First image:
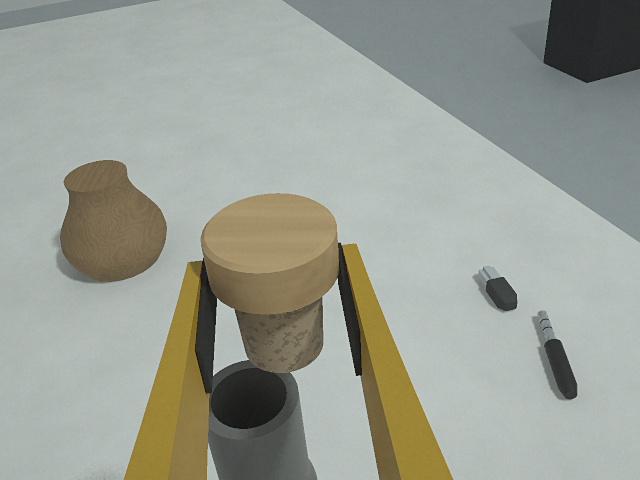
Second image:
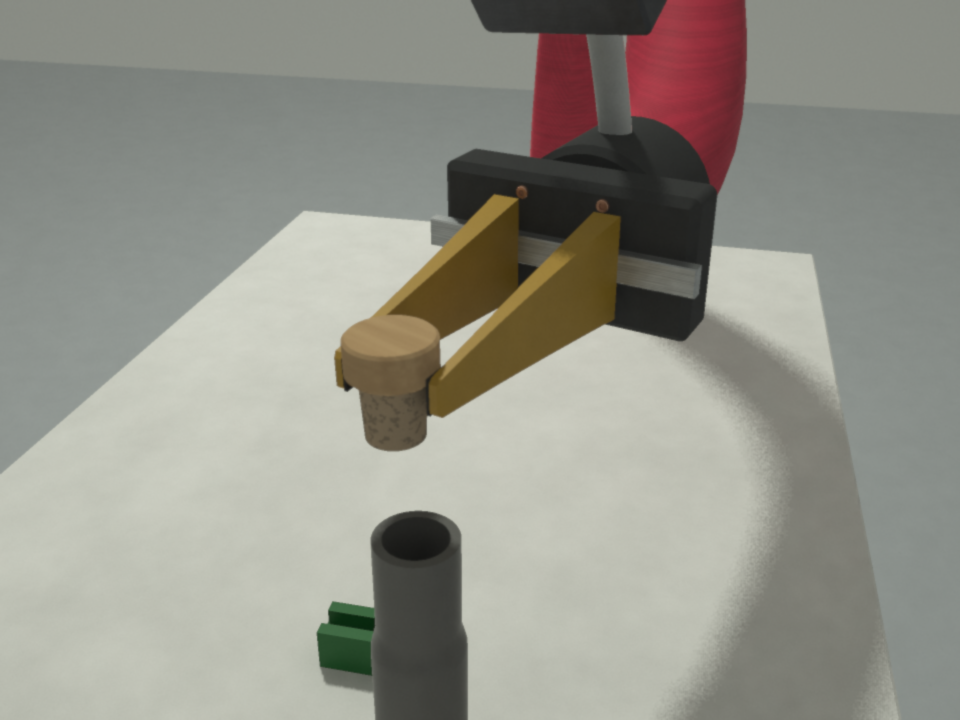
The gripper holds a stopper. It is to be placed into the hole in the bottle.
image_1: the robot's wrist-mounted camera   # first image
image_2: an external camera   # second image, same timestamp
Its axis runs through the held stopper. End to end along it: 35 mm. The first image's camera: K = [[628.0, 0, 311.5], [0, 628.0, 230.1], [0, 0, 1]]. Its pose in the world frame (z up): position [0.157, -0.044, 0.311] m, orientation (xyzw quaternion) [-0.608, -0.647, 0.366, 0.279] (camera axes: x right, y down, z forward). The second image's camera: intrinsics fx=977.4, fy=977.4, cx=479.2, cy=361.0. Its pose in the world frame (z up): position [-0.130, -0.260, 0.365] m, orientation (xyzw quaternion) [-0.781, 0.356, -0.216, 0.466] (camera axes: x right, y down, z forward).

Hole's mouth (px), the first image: [248, 396]
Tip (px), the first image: [284, 343]
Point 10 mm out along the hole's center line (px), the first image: [243, 372]
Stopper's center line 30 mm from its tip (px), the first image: [270, 244]
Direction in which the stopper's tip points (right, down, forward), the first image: [0.07, 0.82, 0.57]
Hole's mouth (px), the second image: [416, 538]
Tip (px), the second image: [396, 434]
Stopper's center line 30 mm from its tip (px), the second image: [390, 349]
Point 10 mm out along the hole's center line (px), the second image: [415, 512]
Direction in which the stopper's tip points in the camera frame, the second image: [0.01, 0.88, 0.48]
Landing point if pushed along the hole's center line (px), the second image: [399, 509]
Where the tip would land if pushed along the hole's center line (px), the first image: [295, 418]

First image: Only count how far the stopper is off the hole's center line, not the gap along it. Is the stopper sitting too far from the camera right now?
No

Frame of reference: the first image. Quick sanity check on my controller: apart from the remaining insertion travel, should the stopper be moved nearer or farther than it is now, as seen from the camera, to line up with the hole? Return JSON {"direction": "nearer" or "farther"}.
{"direction": "farther"}

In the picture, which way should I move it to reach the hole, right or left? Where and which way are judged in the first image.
left

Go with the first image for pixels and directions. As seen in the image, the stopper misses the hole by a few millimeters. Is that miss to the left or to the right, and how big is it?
To the right, 11.7 mm
